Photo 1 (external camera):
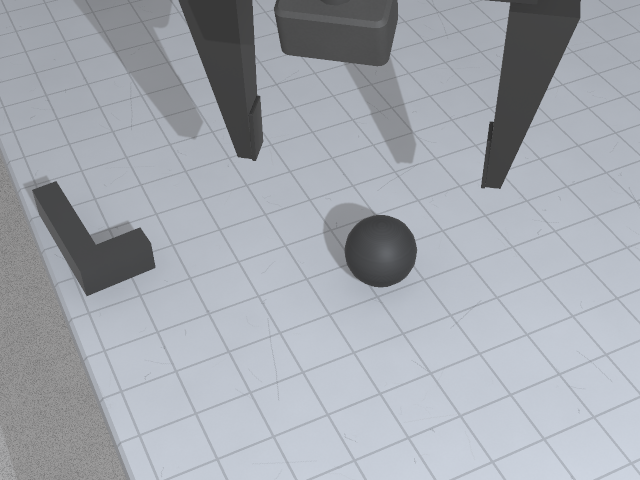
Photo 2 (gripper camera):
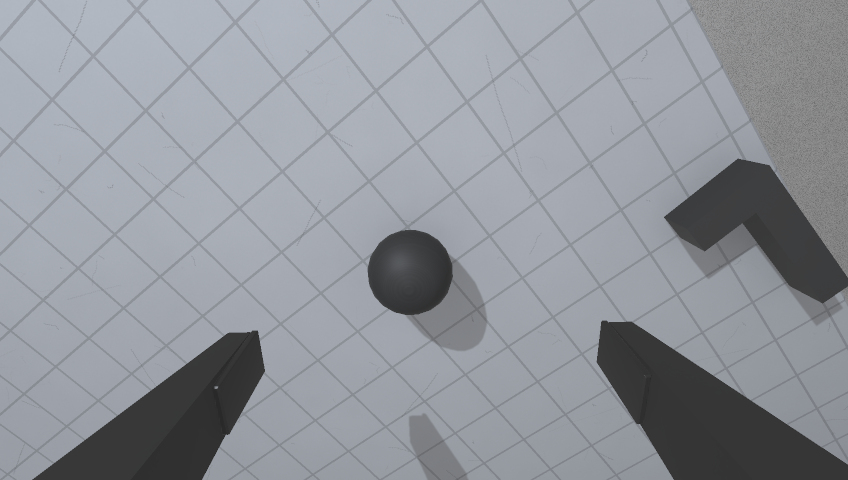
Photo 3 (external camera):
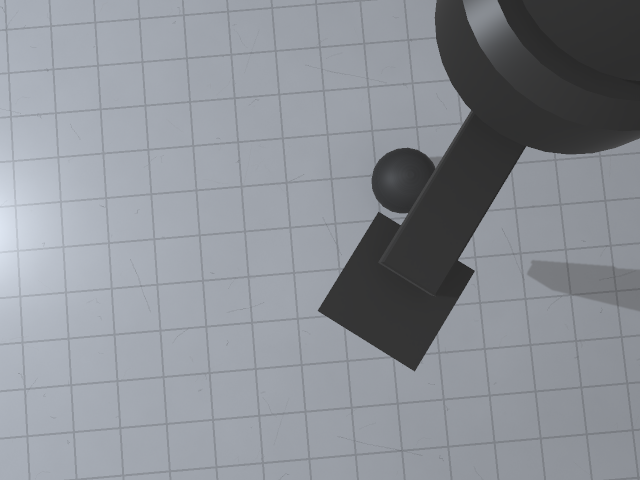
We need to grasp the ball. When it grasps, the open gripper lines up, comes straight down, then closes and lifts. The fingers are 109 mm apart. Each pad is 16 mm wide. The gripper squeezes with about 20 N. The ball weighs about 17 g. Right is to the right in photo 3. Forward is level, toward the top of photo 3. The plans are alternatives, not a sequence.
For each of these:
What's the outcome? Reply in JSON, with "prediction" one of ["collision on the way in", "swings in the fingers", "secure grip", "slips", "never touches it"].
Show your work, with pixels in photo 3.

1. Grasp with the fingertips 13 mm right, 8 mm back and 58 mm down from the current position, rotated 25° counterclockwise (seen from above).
Open fingertips: (426, 279) and (446, 95)
Their height above the table: 16 mm
Way in: clear.
The fingers overlap it by 17 mm from their tips.
They meet a corner or a slope.
That's too steep for friction to hold.
Answer: {"prediction": "slips"}

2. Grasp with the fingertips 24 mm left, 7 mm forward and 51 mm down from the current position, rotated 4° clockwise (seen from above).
Open fingertips: (318, 235) and (430, 81)
Their height above the table: 23 mm
Way in: clear.
The fingers overlap it by 8 mm from their tips.
They meet a corner or a slope.
That's too steep for friction to hold.
Answer: {"prediction": "slips"}

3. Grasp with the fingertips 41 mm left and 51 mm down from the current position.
Open fingertips: (294, 251) and (394, 89)
Their height above the table: 23 mm
Way in: clear.
Between the pads: nothing. They close 6 mm to the side of it.
Answer: {"prediction": "never touches it"}
